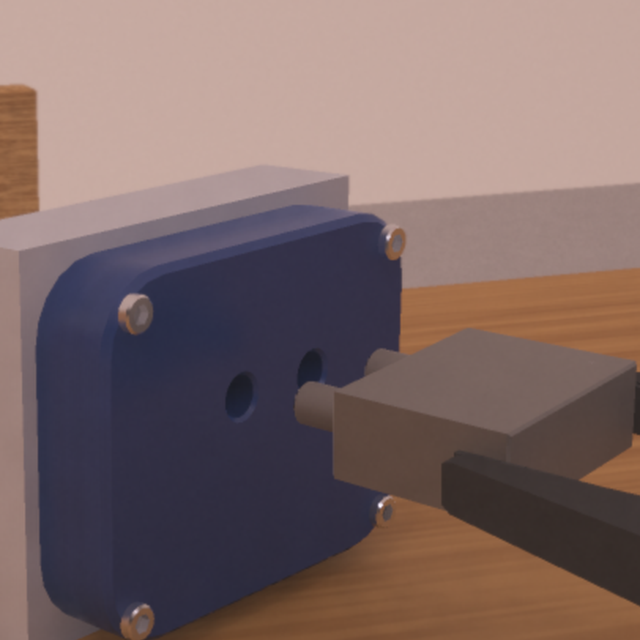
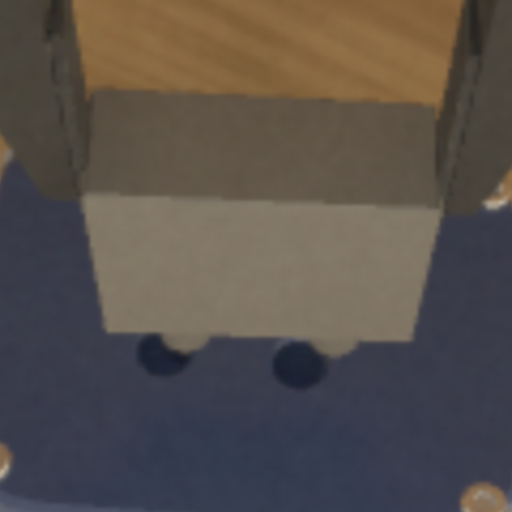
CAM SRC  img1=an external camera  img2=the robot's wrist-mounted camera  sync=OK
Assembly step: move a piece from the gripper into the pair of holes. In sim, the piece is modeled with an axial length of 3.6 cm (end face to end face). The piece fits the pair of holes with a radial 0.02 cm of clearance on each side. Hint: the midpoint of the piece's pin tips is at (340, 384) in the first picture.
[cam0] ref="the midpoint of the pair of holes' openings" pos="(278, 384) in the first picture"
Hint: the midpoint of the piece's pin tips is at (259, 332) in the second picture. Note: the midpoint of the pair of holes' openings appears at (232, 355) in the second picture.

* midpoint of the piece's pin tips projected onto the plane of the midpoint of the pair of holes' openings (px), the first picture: (264, 367)

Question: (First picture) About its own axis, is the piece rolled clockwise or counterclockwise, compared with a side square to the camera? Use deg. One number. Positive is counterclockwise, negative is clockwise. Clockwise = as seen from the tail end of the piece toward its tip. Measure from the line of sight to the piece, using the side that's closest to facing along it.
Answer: 24

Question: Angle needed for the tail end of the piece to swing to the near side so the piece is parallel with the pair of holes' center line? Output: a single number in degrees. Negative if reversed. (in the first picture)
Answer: 1

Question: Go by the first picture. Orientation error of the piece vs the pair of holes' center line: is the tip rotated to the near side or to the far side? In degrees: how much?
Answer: near side, 1°
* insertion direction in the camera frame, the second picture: [-0.11, 0.38, 0.92]

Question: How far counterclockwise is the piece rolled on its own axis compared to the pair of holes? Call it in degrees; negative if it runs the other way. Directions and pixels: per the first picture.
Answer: 4

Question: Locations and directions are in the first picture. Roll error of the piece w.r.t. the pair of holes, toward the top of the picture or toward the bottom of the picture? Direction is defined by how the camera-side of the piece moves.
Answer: down
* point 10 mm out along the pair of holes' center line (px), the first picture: (331, 397)
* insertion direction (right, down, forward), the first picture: [-0.66, -0.17, 0.73]

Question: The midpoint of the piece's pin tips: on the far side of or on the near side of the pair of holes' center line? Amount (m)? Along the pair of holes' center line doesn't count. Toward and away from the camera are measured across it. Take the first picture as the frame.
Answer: near side, 0.005 m

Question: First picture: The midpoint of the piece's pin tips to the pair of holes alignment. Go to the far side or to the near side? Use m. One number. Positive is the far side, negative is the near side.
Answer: 0.005
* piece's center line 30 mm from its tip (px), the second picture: (263, 187)
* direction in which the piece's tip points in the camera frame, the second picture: [-0.10, 0.39, 0.92]
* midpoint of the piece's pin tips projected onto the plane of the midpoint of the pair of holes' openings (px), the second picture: (256, 383)
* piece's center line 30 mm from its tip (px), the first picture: (529, 430)
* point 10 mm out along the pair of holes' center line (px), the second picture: (232, 318)

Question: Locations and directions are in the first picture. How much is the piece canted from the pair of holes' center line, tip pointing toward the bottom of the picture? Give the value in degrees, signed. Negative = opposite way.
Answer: 0

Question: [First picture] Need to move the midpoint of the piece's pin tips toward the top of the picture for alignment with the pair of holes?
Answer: no

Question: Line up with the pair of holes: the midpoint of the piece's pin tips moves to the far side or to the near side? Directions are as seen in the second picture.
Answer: far side
